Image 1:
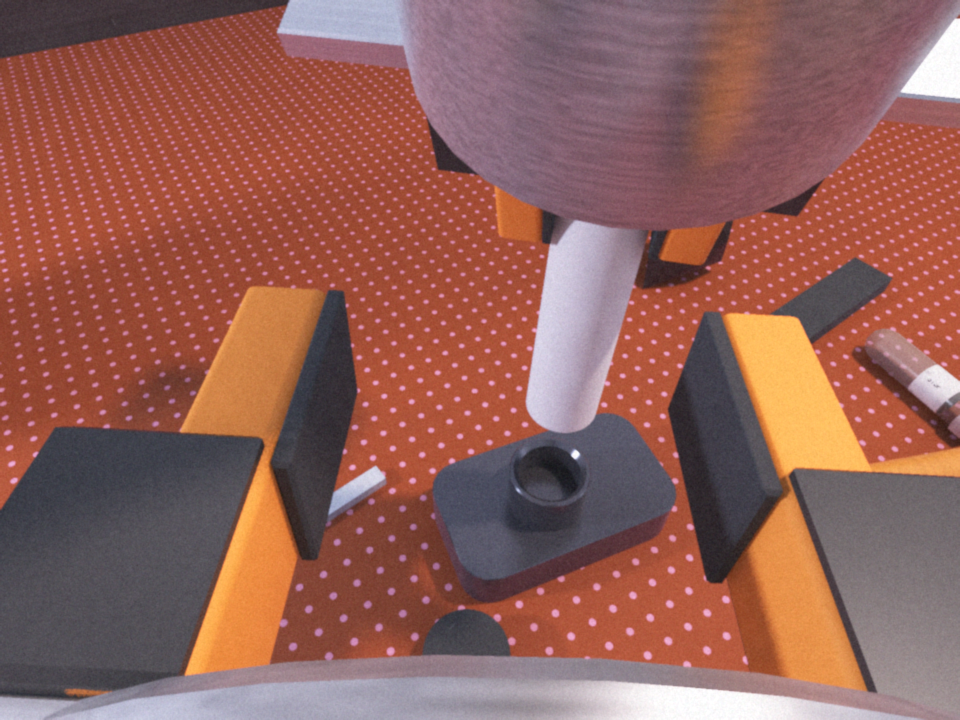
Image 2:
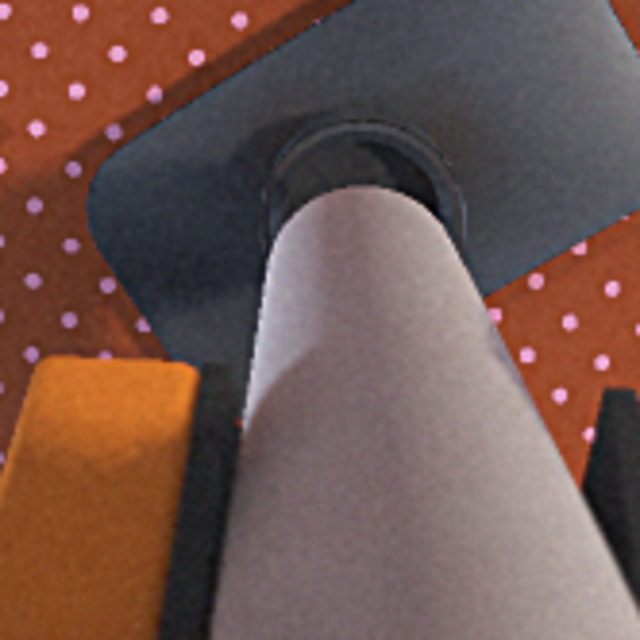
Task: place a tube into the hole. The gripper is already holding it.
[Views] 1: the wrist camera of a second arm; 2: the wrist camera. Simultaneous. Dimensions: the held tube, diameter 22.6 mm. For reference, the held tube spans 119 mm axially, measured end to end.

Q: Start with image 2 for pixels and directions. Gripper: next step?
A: It's lined up and straight, so push it straight in.
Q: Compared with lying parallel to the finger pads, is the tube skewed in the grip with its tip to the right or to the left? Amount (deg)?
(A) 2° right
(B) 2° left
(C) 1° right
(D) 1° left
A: B
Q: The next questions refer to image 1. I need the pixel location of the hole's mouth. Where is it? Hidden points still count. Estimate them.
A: (550, 469)
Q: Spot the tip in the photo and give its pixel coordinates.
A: (561, 403)
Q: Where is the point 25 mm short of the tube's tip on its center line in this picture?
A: (572, 351)
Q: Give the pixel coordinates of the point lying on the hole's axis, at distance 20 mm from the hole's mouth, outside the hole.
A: (555, 438)
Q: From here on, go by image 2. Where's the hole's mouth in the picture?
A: (362, 221)
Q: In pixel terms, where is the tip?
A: (363, 281)
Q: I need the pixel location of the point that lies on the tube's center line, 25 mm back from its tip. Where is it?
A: (372, 336)
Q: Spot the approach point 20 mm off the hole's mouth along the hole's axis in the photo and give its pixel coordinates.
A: (362, 247)
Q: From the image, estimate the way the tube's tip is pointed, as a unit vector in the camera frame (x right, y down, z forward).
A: [-0.01, -0.37, 0.93]
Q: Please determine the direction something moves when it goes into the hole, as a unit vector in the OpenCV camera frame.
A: [0.02, -0.37, 0.93]
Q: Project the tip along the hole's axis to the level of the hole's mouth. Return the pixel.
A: (361, 223)
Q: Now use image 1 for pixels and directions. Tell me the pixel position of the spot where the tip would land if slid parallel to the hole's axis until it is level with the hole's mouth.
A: (549, 470)
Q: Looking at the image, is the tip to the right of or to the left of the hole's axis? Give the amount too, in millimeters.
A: 0 mm
